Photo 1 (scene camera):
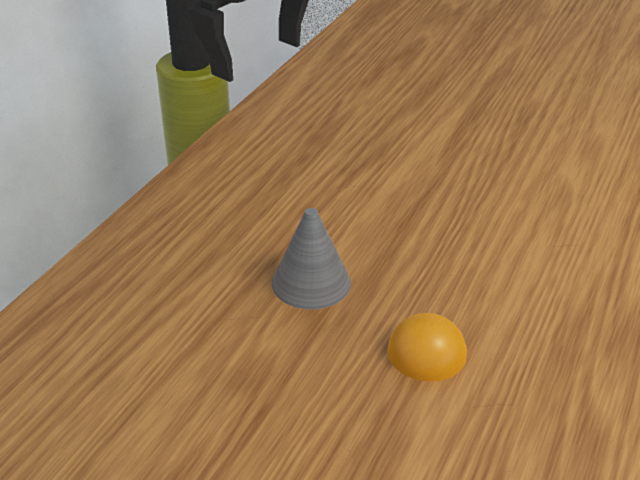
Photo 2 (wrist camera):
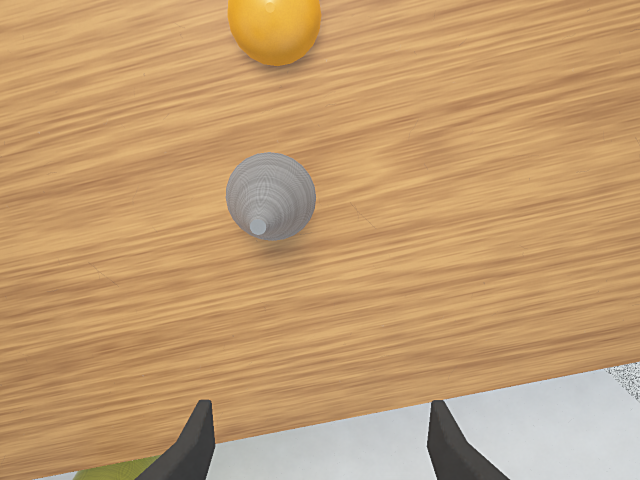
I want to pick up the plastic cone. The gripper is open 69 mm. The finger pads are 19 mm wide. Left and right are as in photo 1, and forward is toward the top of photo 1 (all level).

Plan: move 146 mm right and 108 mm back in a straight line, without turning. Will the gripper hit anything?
No
